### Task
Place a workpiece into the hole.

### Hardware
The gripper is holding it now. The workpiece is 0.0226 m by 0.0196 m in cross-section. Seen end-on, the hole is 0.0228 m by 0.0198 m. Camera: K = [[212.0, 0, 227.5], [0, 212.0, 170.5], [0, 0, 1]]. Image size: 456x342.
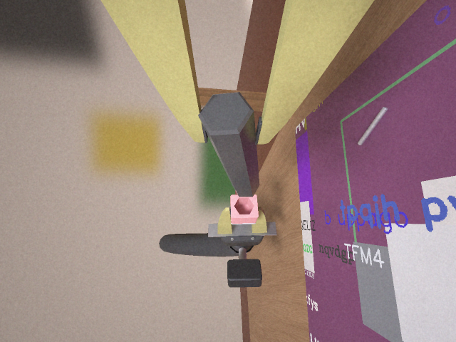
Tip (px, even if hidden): (246, 185)
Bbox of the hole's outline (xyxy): [234, 197, 253, 214]
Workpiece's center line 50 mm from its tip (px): (239, 162)
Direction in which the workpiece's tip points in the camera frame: [0.16, 0.35, 0.92]
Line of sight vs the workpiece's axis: 17.3°
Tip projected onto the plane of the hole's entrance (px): (242, 210)
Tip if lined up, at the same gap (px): (248, 180)
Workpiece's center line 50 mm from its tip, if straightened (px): (250, 153)
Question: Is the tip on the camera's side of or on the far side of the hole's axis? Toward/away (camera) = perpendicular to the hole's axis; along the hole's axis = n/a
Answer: Camera's side
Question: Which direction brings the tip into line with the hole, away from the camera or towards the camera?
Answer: Away
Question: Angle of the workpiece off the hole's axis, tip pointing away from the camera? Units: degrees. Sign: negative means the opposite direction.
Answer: 8.1
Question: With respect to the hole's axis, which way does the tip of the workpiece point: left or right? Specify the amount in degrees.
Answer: Right, 6.9°
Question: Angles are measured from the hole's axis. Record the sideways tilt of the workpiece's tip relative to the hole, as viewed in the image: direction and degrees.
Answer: Right, 6.9°
